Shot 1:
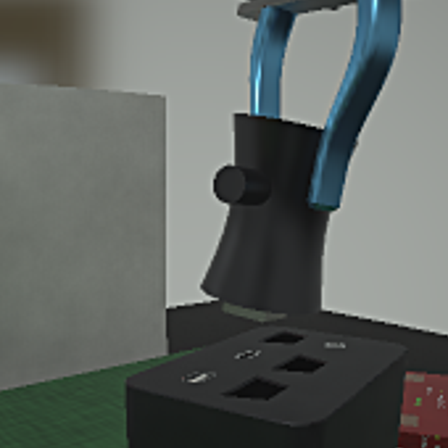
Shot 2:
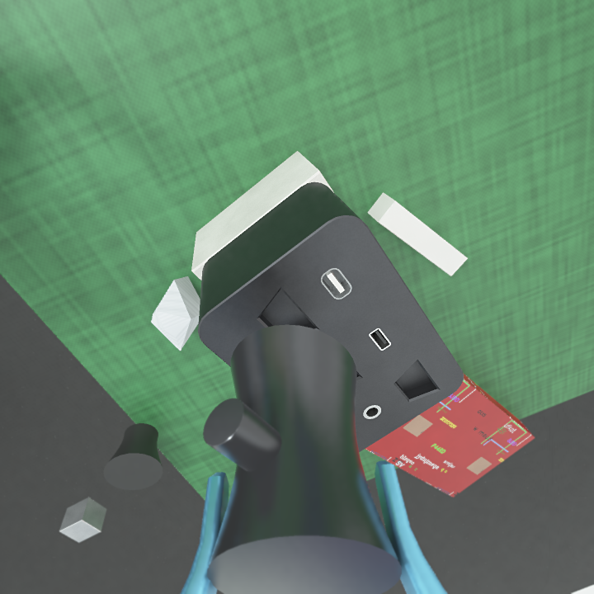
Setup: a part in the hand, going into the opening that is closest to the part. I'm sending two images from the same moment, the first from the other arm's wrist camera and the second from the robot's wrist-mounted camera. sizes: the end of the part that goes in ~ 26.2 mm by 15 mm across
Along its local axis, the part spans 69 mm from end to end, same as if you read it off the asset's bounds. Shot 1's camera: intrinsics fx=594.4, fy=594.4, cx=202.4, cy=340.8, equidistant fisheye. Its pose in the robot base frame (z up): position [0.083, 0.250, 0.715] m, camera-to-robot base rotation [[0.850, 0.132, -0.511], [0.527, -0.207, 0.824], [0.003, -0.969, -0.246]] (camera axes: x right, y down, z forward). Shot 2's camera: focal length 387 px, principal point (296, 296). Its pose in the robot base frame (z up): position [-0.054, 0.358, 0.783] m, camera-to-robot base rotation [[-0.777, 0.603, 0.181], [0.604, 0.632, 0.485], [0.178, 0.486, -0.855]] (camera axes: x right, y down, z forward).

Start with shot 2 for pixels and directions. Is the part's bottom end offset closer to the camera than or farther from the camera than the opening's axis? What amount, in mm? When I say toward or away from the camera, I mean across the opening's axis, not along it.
Closer, 1.8 mm
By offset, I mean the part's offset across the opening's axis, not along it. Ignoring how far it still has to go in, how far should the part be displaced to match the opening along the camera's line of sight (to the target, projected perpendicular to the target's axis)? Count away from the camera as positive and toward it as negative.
+1.8 mm
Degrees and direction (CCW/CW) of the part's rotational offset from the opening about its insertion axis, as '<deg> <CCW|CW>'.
3 CW
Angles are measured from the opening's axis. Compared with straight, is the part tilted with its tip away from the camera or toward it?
It's tilted with its tip toward the camera.
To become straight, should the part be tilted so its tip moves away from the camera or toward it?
It should be tilted so its tip moves away from the camera.
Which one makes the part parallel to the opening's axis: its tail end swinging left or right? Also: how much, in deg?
Right, 9°
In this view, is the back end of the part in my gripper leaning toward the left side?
Yes
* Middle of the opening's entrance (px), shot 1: (258, 388)
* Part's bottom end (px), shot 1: (258, 313)
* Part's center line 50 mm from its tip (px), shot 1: (286, 179)
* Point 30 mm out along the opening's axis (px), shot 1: (261, 311)
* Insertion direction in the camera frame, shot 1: [0.00, 0.97, 0.25]
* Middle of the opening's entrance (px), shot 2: (285, 320)
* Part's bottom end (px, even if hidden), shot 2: (294, 360)
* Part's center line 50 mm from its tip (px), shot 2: (302, 496)
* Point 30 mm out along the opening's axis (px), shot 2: (297, 363)
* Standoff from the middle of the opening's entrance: 29.7 mm
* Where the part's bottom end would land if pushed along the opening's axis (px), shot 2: (282, 318)
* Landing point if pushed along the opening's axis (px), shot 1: (256, 390)
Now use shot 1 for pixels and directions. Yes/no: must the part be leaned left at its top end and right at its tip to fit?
yes
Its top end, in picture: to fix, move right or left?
left
